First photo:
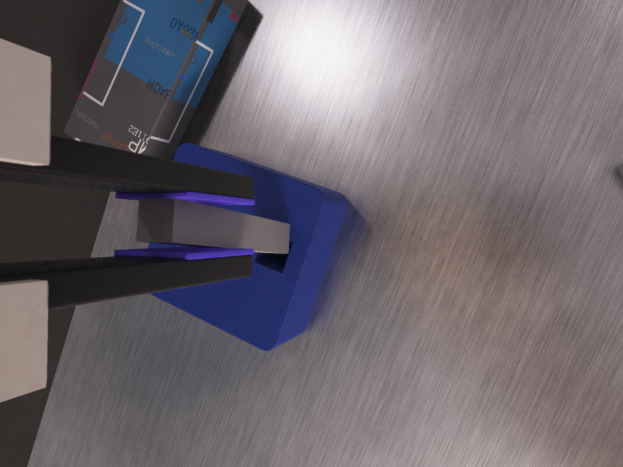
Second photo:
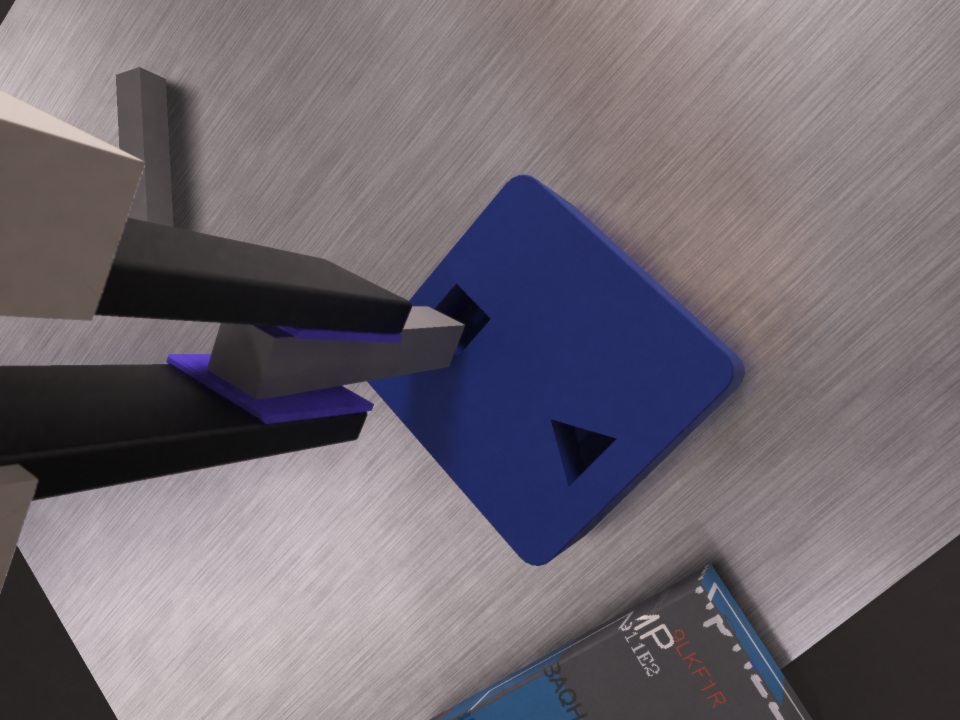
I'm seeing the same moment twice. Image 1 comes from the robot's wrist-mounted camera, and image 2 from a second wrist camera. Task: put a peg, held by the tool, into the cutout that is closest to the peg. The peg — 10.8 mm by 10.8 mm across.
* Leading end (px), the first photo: (275, 238)
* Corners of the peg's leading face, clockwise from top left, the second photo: (427, 306), (465, 325), (449, 366), (412, 347)
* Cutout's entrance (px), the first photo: (273, 252)
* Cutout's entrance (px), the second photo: (456, 320)
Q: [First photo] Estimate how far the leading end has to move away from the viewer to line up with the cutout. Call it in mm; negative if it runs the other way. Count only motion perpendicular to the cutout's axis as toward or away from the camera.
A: 2.5
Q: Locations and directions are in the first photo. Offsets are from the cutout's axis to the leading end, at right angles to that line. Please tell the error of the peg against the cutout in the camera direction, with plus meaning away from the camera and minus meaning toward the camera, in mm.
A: -2.5 mm
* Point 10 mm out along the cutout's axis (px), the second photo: (437, 317)
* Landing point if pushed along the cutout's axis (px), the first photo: (277, 238)
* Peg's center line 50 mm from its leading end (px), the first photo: (195, 225)
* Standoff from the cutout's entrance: 1.8 mm
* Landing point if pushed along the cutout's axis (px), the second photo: (441, 336)
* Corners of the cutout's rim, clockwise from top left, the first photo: (264, 230), (292, 242), (282, 273), (254, 261)
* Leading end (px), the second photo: (438, 336)
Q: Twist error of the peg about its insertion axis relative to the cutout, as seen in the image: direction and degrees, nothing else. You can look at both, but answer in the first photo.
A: counterclockwise 19°
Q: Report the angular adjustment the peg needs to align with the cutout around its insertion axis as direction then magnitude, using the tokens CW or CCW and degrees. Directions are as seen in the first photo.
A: CW 19
